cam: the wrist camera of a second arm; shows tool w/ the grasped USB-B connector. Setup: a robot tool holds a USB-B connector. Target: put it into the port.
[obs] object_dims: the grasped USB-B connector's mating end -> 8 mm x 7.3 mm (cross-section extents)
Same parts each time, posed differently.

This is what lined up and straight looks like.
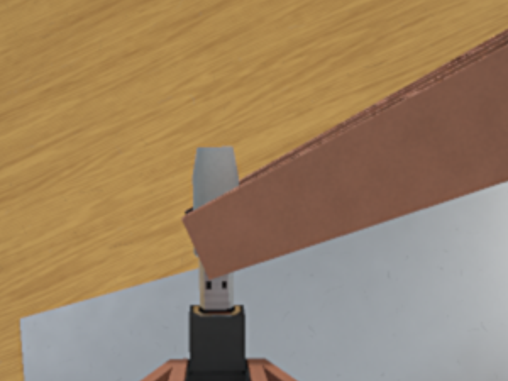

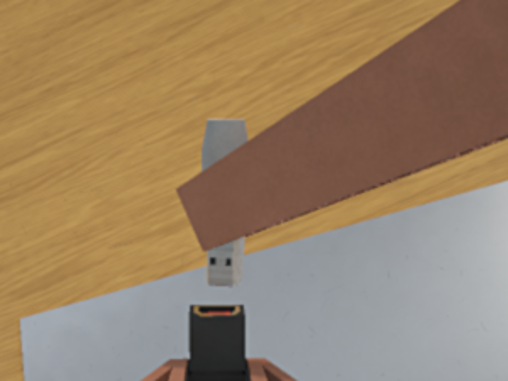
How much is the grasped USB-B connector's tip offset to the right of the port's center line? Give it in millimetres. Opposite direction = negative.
2
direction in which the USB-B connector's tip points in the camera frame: [-0.01, 0.93, 0.36]

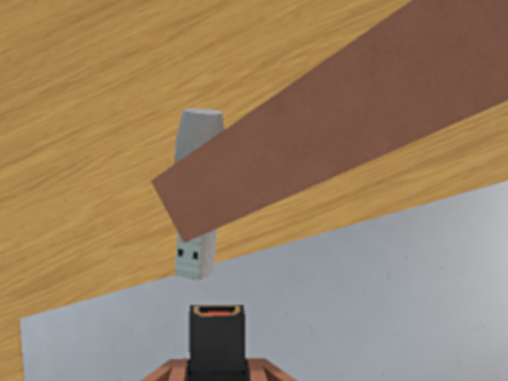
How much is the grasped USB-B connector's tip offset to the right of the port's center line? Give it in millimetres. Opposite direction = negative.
-6
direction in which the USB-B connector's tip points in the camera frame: [-0.07, 0.89, 0.44]

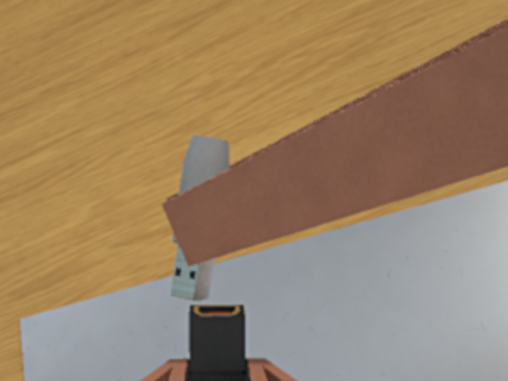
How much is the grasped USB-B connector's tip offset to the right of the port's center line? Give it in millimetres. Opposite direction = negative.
-7
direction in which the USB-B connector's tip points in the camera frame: [-0.15, 0.96, 0.23]

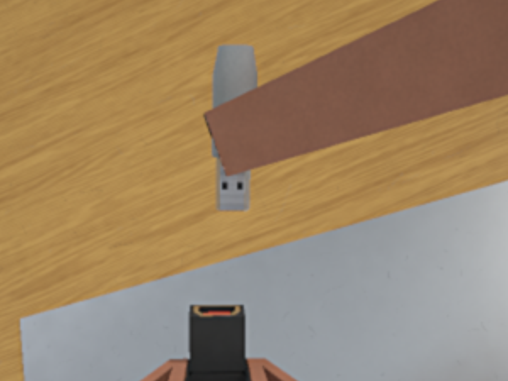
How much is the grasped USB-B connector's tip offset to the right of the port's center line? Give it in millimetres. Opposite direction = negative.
4
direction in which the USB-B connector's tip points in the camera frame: [-0.01, 0.95, 0.30]
